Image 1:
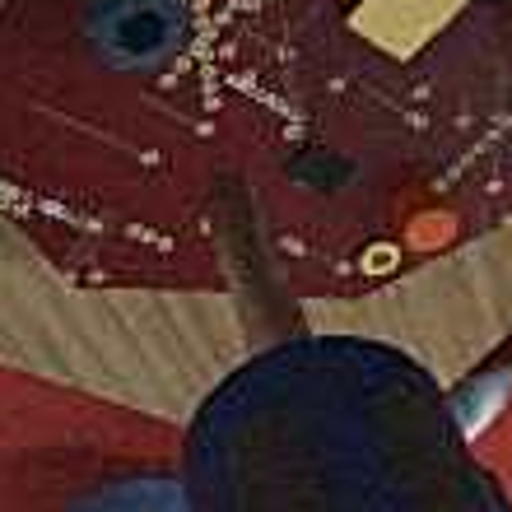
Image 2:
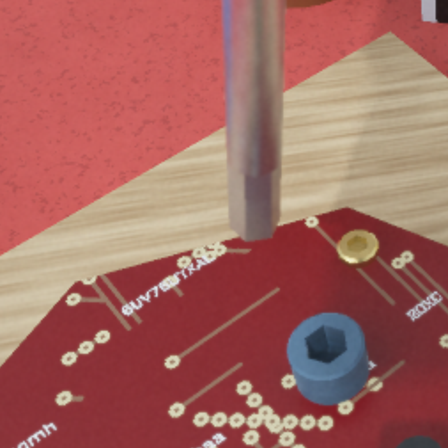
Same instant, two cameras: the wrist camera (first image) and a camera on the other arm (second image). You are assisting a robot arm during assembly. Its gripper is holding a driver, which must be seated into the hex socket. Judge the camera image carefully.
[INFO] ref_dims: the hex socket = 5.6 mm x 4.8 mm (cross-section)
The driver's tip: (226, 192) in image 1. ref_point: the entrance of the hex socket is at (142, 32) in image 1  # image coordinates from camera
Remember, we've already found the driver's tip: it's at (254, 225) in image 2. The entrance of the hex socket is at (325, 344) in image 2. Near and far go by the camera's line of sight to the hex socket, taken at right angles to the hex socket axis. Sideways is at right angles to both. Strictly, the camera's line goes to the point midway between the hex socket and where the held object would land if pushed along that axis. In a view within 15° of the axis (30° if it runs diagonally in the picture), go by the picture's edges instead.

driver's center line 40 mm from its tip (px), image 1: (316, 447)
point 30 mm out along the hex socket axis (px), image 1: (207, 182)
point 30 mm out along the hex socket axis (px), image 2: (289, 193)
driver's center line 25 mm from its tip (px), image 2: (253, 30)
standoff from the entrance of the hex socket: 27 mm
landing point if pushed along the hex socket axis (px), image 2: (294, 357)
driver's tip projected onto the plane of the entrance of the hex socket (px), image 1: (166, 55)
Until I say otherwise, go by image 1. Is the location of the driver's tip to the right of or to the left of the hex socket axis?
right
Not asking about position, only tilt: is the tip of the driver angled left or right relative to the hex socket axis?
right
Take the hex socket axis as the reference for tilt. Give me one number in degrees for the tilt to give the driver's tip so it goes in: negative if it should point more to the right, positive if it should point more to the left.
+2°
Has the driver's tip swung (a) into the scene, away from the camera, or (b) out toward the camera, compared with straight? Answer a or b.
a
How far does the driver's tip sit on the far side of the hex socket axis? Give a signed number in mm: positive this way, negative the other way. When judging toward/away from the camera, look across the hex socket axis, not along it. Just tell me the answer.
+4
